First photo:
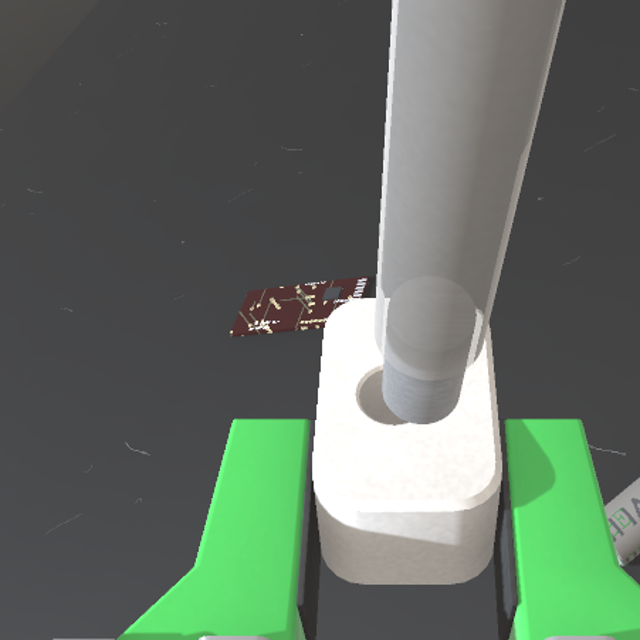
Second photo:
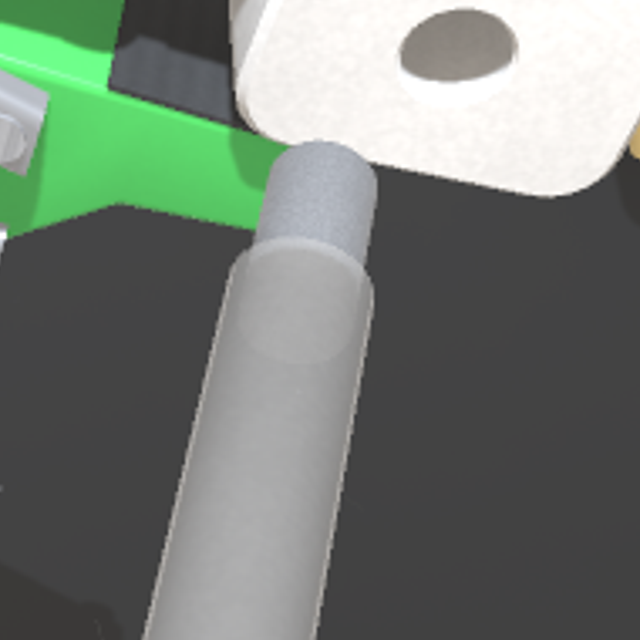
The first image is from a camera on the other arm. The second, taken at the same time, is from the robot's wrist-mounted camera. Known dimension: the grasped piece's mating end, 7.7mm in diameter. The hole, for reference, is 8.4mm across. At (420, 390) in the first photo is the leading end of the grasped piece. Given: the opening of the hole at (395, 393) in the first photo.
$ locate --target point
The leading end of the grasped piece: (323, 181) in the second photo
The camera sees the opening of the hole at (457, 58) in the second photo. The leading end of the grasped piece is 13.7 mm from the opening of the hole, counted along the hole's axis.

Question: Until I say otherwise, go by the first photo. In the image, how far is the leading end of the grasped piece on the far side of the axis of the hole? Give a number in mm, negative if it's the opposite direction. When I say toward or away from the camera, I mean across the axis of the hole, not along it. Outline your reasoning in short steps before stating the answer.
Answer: The first photo: tip at (420, 390), hole at (395, 393)
The second photo: tip at (323, 181), hole at (457, 58)
Let g be the gap along the axis, d the offset away from the first photo's camera, and s the offset to the right in the first photo
s ≈ 2.7 mm
In the first photo it looks 0.3 mm out along the axis: 0.63 g + 0.78 d - 0.02 s = 0.3
In the second photo it looks -10.6 mm across the axis (right is positive): 0.87 d - 0.49 s = -10.6
Solving: g = 13.8 mm, d = -10.7 mm
Final answer: -10.7
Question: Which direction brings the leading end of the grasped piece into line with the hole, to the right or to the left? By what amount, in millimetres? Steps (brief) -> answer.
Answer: Tip at (420, 390), hole at (395, 393)
Gap along the axis ≈ 13.7 mm
Pushed straight in, it lands at (419, 470)
Its miss has a component of 24.3 px to the right
Scale that way ≈ 8.88 px/mm
Offset = 24.3 / 8.88 = 2.7 mm
Final answer: left, 2.7 mm
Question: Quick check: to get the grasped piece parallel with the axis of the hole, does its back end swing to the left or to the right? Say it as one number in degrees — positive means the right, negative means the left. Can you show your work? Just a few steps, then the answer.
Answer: Tip at (420, 390)
30 mm back along its center line: (448, 199)
If it were straight, that would be at (424, 144)
The difference has a component of 22.6 px to the right
At about 13.2 px/mm, that's 22.6 / 13.2 = 1.7 mm
Its back end leans asin(1.7 / 30) = 3° that way, so its tip points to the left
Final answer: -3
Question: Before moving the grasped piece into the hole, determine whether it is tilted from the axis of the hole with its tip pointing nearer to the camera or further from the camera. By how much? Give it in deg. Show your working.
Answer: If it were straight, the grasped piece would be seen about 39° from end-on
It's seen about 28° from end-on
Its back end leans 39 - 28 = 11° nearer to the camera, so its tip points further from the camera
Final answer: further, 11 deg
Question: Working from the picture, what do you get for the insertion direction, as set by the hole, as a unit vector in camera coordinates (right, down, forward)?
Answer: [0.00, 0.75, 0.66]
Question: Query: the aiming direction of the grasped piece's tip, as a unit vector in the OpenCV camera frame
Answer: [-0.06, 0.60, 0.80]
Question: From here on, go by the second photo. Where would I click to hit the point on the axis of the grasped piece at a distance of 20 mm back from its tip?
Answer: (282, 384)
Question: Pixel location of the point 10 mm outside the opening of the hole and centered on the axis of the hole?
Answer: (472, 147)
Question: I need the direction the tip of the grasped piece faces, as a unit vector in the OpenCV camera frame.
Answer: [0.18, -0.75, 0.64]
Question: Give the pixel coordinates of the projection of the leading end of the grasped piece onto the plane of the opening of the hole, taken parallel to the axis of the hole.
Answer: (310, 58)
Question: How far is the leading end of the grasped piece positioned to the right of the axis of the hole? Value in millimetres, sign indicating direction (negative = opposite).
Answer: -10.7
